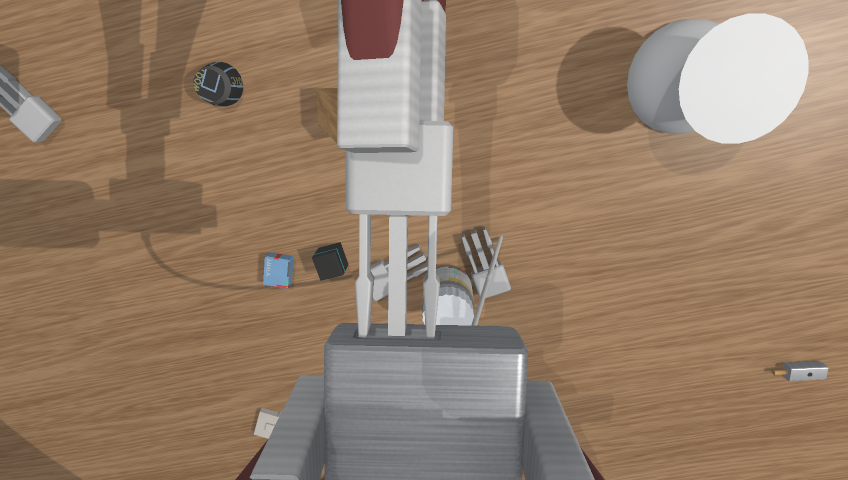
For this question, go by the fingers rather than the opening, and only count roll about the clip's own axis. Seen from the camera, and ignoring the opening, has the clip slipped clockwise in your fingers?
No
